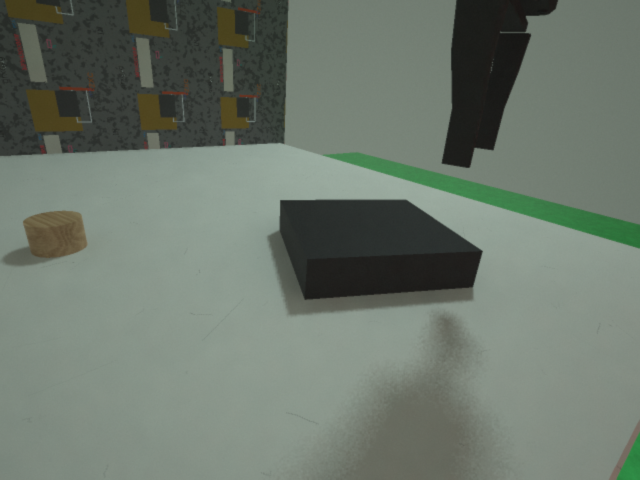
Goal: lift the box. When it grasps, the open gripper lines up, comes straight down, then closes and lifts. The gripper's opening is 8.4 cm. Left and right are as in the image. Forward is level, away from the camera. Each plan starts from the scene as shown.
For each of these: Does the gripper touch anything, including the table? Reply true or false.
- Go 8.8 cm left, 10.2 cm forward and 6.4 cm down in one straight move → false
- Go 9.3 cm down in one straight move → true
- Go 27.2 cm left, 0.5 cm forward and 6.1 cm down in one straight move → false
